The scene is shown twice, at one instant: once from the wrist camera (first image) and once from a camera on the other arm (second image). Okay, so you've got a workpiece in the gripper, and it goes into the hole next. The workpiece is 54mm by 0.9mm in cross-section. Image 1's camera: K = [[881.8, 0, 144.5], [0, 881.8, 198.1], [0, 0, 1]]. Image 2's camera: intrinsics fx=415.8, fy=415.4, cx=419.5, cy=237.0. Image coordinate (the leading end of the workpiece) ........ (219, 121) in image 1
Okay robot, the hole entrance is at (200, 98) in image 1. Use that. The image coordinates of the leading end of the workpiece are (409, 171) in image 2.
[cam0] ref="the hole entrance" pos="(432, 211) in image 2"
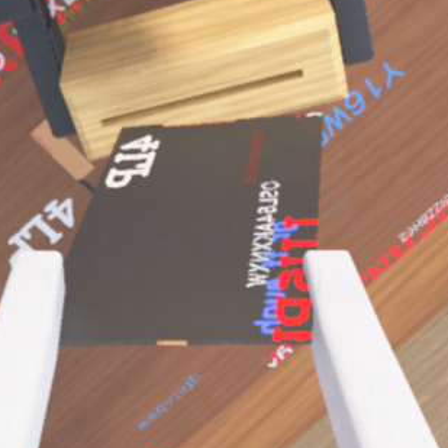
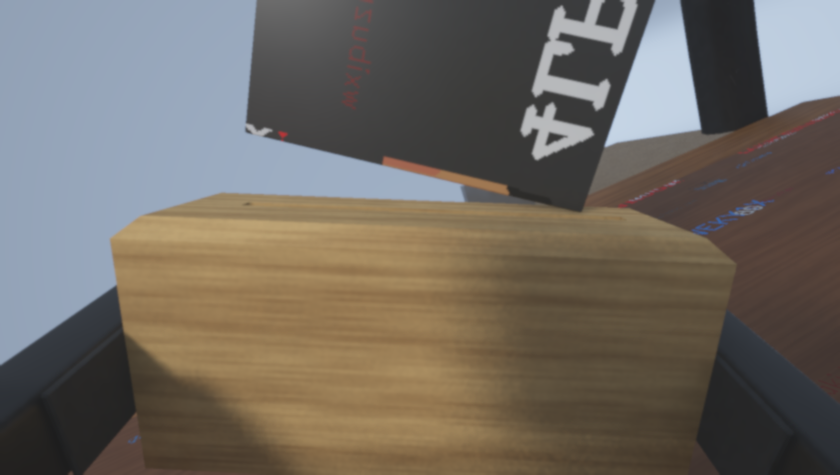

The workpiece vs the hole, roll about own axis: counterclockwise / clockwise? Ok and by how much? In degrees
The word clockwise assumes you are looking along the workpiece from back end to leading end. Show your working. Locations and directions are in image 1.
Across its leading end, its midline runs from (127, 127) to (317, 114)
Matched to the hole, that would run from (129, 135) to (316, 105)
So it's rolled about 5° clockwise
Final answer: clockwise, 5 degrees
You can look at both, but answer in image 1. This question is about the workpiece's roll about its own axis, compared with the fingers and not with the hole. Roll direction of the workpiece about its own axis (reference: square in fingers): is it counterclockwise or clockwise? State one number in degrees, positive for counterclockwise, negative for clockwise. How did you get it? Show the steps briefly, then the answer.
Across its leading end, its midline runs from (127, 127) to (317, 114)
Square in the fingers, that would run from (125, 113) to (317, 129)
So it's rolled about 10° counterclockwise
Final answer: 10
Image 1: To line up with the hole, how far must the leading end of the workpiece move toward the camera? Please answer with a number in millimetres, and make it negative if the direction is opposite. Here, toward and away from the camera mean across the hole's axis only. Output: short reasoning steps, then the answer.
Image 1: leading end at (219, 121), hole at (200, 98)
Image 2: leading end at (409, 171), hole at (432, 211)
Let g be the gap along the axis, d the offset away from image 1's camera, and s the offset to the right in image 1
s ≈ 4.5 mm
In image 1 it looks 6.4 mm out along the axis: 0.47 g + 0.88 d - 0.02 s = 6.4
In image 2 it looks 6.0 mm out along the axis: 0.98 g + 0.18 d + 0.02 s = 6.0
Solving: g = 5.2 mm, d = 4.6 mm
Final answer: 4.6
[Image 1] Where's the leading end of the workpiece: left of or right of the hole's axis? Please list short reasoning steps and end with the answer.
Leading end at (219, 121), hole at (200, 98)
Gap along the axis ≈ 5.1 mm
Pushed straight in, it lands at (218, 111)
Its miss has a component of 16.8 px right
Scale that way ≈ 3.73 px/mm
Offset = 16.8 / 3.73 = 4.5 mm
Final answer: right
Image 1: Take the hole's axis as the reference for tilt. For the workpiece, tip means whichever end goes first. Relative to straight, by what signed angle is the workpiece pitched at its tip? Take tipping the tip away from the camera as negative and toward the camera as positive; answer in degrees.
-2°
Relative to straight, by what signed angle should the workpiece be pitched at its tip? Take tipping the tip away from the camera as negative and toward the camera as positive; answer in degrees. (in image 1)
+2°
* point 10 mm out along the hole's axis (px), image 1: (202, 117)
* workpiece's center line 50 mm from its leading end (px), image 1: (192, 231)
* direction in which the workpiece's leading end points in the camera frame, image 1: [0.19, -0.55, 0.81]
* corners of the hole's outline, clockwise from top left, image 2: (241, 205), (249, 202), (620, 216), (628, 220)
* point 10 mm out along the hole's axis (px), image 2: (435, 141)
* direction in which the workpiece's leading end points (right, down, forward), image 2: [-0.21, 0.93, 0.30]
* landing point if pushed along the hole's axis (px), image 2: (408, 204)
